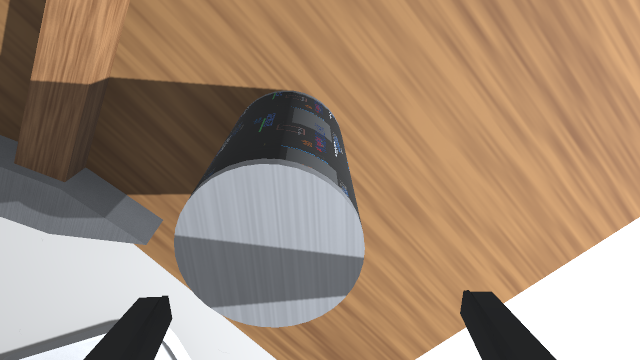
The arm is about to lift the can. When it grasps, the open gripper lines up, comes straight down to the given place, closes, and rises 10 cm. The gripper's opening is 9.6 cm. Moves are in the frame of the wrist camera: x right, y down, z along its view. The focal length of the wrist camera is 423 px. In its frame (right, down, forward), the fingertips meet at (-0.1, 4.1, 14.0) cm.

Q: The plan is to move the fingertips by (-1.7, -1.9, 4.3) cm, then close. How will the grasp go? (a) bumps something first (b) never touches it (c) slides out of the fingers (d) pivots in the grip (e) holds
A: e
